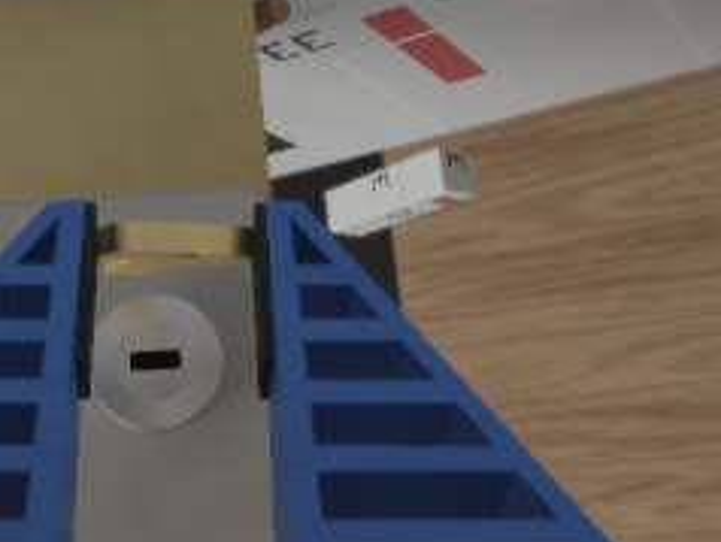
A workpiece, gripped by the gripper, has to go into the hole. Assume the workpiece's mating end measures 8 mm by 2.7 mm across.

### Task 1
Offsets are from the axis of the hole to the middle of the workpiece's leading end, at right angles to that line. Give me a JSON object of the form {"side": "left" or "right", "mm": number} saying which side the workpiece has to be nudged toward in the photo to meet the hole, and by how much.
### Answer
{"side": "right", "mm": 7}
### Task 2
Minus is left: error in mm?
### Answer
-7 mm
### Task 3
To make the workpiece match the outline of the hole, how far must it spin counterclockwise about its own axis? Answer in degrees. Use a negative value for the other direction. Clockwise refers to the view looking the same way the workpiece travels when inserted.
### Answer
4
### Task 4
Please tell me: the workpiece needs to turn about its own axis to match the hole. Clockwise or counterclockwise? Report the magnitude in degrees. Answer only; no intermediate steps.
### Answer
counterclockwise, 4°
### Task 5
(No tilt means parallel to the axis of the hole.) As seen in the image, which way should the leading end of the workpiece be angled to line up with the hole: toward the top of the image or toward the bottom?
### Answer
bottom
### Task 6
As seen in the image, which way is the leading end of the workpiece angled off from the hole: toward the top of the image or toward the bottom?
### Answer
top
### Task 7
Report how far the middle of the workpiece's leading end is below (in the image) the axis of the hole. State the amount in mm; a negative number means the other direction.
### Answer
-14
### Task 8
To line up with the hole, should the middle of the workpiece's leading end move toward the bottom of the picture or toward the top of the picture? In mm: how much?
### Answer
down, 14 mm
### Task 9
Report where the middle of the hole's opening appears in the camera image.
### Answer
(155,360)
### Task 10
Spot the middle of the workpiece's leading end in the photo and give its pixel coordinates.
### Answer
(112,266)
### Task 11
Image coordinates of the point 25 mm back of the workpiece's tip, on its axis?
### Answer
(145,254)
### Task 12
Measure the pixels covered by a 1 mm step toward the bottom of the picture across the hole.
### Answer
5.9
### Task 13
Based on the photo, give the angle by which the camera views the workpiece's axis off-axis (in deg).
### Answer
11°
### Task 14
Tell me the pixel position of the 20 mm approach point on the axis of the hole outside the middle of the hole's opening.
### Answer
(154,340)
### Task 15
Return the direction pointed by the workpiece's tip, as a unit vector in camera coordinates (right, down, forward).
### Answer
[-0.25, 0.11, 0.96]
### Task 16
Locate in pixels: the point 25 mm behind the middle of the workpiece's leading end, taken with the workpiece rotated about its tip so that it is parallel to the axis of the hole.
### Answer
(104,226)
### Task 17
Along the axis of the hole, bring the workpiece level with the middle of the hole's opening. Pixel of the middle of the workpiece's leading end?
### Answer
(115,280)
